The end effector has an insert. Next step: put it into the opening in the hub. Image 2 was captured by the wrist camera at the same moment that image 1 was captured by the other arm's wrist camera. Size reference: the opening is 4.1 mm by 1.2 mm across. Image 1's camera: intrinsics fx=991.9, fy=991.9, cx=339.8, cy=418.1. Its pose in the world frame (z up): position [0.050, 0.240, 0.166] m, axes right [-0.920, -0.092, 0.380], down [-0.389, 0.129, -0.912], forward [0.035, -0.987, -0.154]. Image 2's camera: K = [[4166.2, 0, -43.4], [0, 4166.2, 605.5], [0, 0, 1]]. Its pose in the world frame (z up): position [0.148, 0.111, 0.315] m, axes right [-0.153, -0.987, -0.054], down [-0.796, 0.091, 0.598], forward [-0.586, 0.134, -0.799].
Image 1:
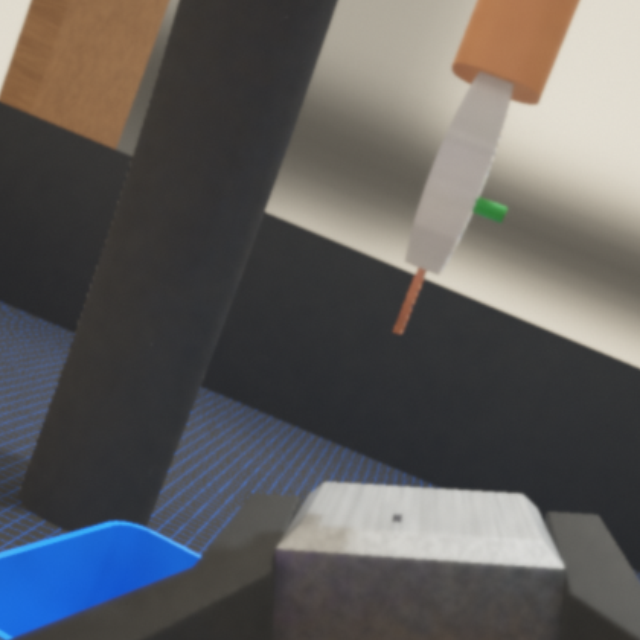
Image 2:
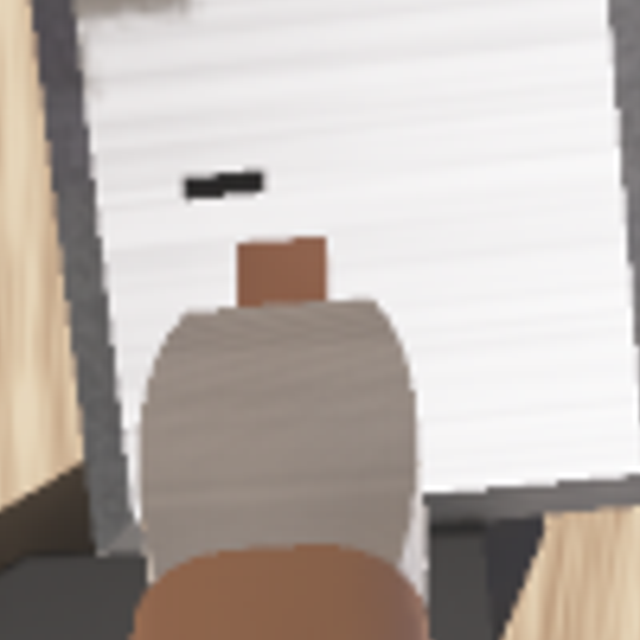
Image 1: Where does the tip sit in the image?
x=397, y=332
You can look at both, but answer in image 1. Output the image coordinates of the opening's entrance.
x=397, y=518
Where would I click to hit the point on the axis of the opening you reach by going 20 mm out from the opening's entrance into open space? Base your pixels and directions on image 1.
x=406, y=351
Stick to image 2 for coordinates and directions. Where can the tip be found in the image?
x=282, y=247
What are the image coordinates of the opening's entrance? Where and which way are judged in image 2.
x=224, y=184
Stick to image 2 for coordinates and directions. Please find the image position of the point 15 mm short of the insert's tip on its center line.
x=282, y=436
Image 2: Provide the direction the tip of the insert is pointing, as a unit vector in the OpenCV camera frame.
[0.06, -0.58, 0.81]
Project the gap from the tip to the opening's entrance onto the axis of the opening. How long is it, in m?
0.0220 m
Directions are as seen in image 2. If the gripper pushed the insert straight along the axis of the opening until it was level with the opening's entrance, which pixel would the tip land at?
x=295, y=152
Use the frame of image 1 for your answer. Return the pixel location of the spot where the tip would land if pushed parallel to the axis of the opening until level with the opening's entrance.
x=388, y=510
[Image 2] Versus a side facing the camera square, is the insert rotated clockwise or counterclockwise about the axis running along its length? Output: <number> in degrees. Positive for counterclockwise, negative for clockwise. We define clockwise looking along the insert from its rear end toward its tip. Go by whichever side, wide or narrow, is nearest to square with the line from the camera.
4.5
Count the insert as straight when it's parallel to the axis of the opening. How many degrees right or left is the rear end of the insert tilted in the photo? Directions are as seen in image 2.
2.0° right.
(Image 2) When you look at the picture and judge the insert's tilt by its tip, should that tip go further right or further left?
The tip should go further right.
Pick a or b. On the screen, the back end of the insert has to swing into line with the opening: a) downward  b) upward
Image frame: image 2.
b
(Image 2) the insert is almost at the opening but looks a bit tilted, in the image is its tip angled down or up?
its tip is angled up.
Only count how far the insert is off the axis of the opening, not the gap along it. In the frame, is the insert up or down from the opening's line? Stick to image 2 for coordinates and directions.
It's up from the line in the frame.
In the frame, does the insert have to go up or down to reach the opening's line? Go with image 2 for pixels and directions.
It has to go down in the frame.
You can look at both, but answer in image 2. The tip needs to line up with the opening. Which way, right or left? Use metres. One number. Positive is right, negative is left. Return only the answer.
-0.0034
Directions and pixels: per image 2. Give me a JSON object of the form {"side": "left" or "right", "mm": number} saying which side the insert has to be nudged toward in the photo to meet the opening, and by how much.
{"side": "left", "mm": 3.4}
